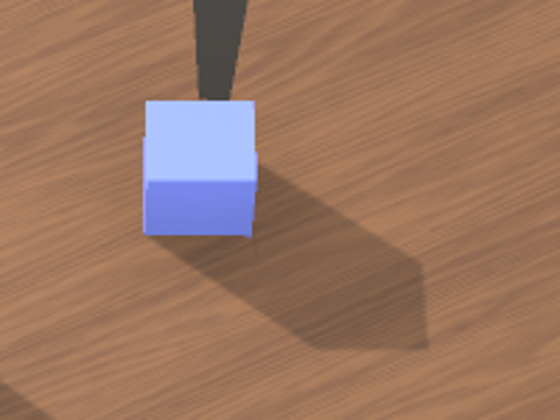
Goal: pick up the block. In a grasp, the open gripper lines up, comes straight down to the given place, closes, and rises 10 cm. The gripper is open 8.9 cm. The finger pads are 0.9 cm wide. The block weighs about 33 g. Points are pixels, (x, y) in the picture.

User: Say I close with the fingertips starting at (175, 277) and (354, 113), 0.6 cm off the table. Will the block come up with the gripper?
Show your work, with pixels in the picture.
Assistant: Way in: clear.
The fingers overlap it by 2.8 cm from their tips.
They meet a corner or a slope.
That's too steep for friction to hold.
Answer: No
